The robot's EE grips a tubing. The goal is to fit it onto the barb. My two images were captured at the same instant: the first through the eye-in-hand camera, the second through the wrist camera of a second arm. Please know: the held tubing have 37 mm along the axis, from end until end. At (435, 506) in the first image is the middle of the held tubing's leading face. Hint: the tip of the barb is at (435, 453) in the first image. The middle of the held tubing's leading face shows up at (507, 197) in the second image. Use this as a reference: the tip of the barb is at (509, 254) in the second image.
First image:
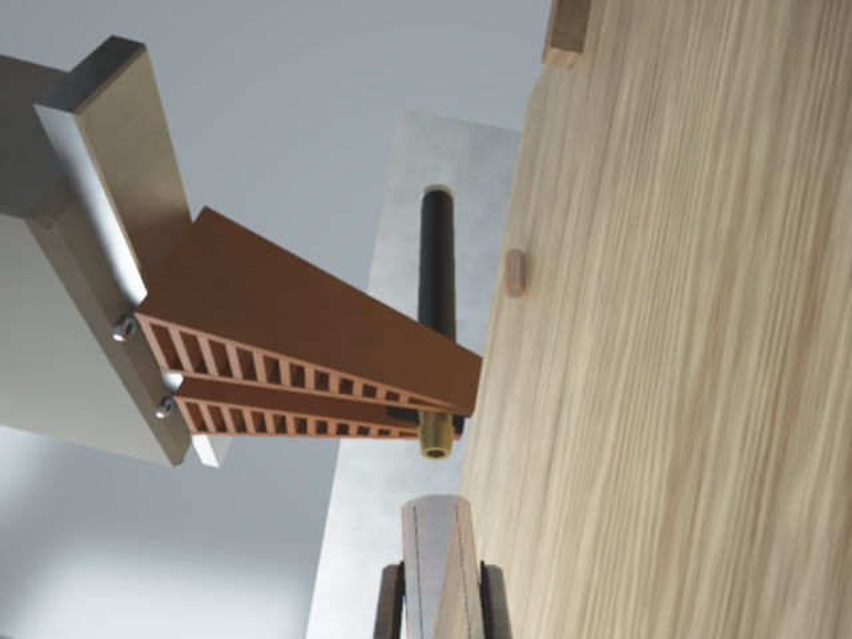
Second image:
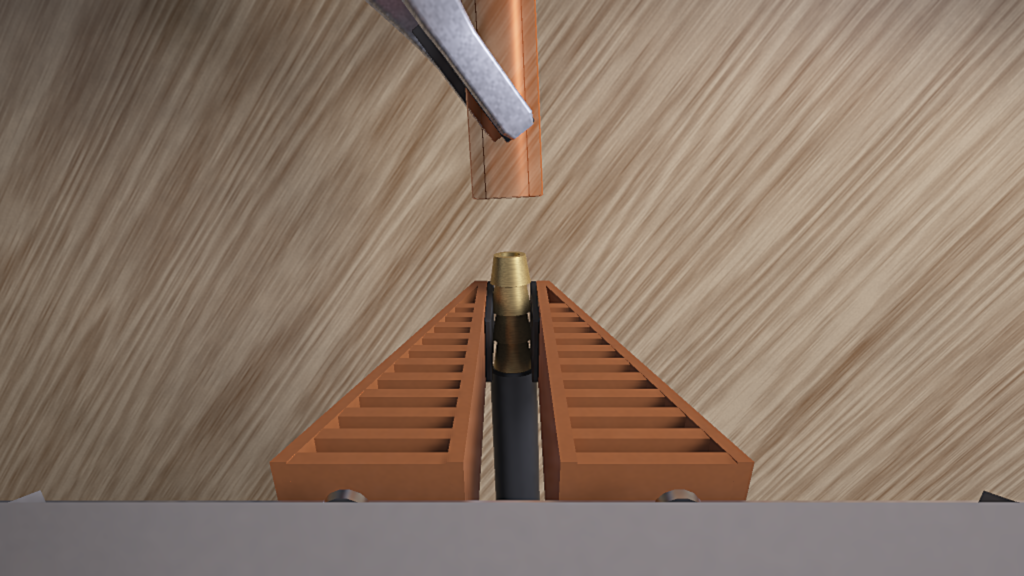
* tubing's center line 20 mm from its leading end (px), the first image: (444, 615)
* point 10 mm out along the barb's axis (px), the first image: (435, 499)
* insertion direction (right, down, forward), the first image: [0.01, -0.80, 0.61]
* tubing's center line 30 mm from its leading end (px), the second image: (499, 37)
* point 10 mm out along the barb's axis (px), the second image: (507, 205)
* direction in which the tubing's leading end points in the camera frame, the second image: [0.05, 0.98, 0.18]
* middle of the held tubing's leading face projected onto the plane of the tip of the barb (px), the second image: (509, 254)
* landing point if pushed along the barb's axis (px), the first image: (435, 453)
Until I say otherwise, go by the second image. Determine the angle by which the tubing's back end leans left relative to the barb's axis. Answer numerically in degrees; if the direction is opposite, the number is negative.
1
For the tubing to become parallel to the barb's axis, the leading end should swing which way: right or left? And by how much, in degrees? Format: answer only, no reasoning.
left, 1°
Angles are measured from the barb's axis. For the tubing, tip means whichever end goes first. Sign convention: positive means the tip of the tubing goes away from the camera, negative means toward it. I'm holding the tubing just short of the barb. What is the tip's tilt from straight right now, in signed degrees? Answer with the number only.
-5
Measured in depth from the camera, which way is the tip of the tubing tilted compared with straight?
Toward the camera
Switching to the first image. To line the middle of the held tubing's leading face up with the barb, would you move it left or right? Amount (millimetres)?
0.0 mm
